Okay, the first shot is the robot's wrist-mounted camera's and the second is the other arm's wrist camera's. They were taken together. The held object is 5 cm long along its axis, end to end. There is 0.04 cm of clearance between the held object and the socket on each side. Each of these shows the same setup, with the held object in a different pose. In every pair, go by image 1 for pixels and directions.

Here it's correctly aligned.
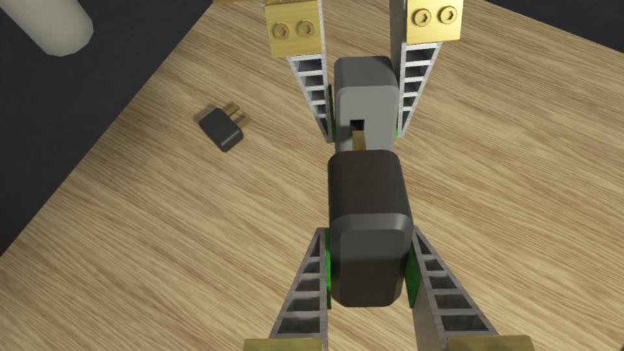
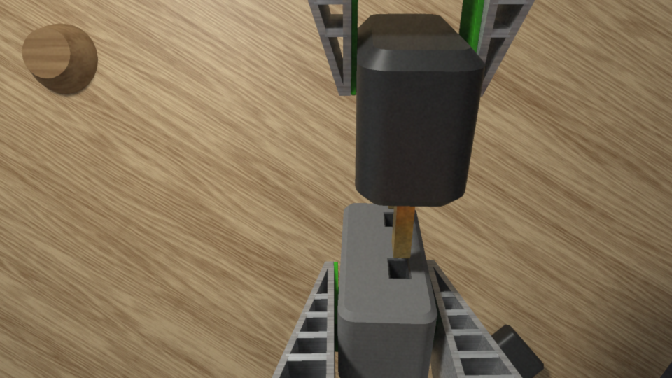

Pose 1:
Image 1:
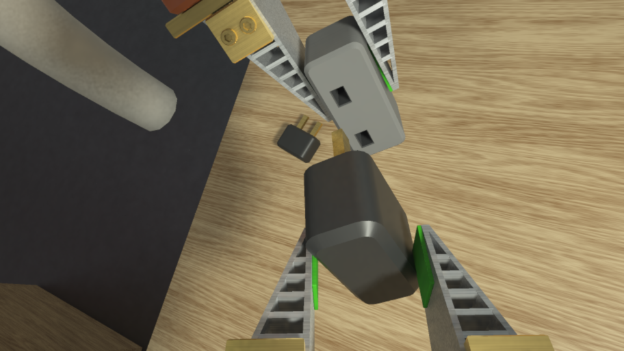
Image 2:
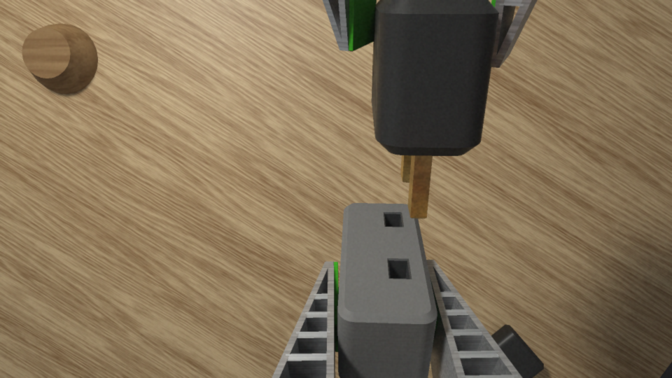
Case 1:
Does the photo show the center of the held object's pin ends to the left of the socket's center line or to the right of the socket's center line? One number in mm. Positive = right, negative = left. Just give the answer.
-2

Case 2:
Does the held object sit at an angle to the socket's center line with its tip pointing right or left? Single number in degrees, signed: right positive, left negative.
-1.7

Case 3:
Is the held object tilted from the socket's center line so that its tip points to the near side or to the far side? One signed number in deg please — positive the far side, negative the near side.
-5.1

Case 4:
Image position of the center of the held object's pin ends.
[352, 153]

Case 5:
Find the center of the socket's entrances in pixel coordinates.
[353, 118]

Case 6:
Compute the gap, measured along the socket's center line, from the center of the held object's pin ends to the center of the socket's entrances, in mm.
11 mm

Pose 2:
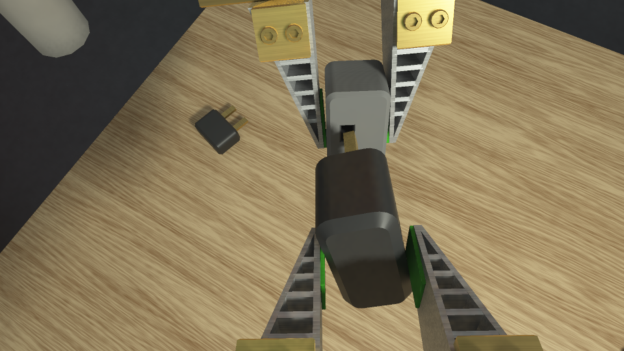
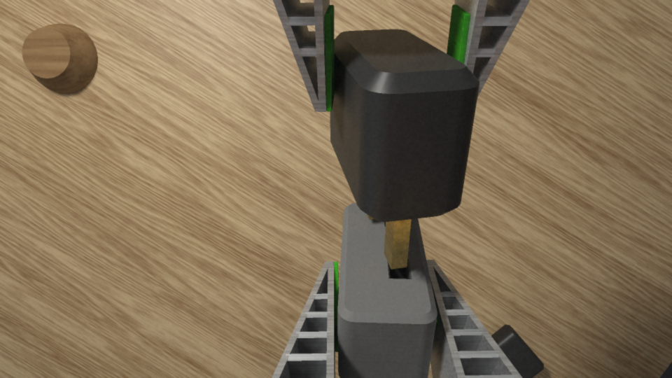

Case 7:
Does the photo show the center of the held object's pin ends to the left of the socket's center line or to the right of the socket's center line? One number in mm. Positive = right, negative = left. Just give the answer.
3

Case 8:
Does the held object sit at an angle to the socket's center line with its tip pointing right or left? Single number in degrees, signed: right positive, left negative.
0.0

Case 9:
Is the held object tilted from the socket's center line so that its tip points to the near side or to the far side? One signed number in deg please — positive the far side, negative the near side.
0.0

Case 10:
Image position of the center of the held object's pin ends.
[356, 159]

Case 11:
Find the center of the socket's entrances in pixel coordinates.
[347, 156]

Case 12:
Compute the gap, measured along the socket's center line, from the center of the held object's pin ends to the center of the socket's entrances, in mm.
1 mm

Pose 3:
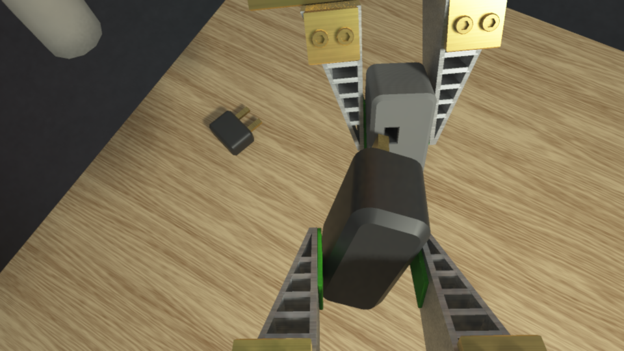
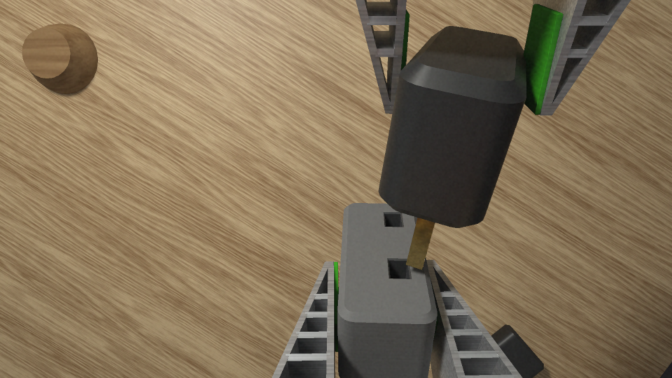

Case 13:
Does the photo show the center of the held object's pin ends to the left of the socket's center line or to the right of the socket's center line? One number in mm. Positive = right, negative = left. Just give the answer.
-7

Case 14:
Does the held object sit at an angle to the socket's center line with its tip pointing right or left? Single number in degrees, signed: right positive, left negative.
5.8

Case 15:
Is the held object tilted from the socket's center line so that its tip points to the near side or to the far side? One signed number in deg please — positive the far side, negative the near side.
3.4

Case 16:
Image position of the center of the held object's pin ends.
[369, 162]

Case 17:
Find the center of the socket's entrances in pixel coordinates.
[388, 158]

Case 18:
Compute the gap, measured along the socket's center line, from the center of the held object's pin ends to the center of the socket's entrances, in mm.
2 mm

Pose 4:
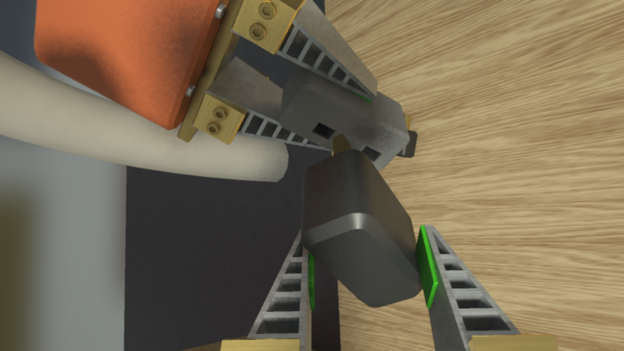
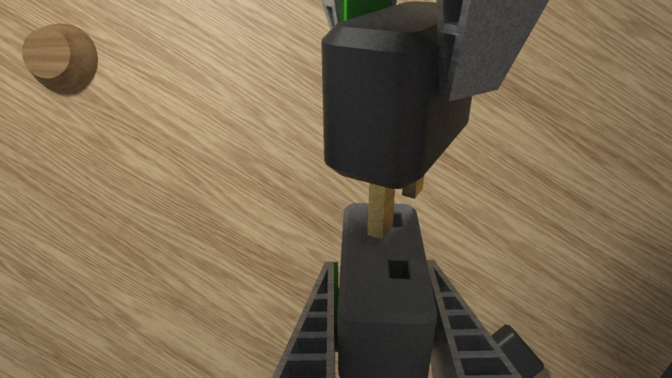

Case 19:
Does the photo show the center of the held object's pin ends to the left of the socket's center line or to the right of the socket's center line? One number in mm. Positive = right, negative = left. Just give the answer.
3

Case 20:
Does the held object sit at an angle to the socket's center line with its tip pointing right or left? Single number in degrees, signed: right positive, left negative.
0.0

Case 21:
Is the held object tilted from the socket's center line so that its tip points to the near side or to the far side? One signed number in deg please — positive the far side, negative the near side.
0.0

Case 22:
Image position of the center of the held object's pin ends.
[355, 159]

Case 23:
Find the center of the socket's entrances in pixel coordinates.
[347, 143]

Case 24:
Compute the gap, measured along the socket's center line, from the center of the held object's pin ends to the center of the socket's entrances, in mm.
8 mm

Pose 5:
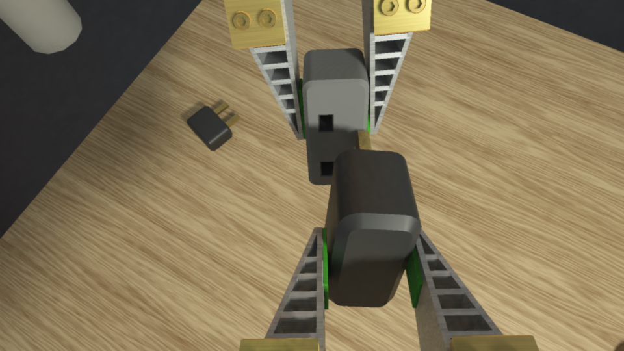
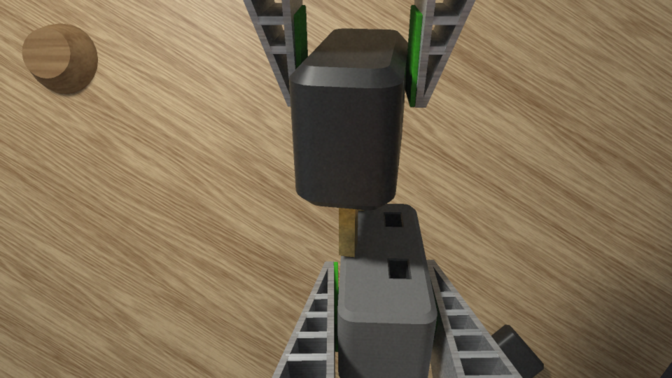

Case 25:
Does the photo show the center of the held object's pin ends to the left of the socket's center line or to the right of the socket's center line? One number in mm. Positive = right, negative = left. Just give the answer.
11

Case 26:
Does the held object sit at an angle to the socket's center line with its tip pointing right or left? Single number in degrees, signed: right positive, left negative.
0.0

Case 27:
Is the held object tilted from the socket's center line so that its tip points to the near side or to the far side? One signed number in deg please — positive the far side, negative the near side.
0.0

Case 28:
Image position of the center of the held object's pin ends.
[357, 159]

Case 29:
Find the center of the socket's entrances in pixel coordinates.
[326, 147]

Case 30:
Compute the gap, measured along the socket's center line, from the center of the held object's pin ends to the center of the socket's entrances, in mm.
1 mm
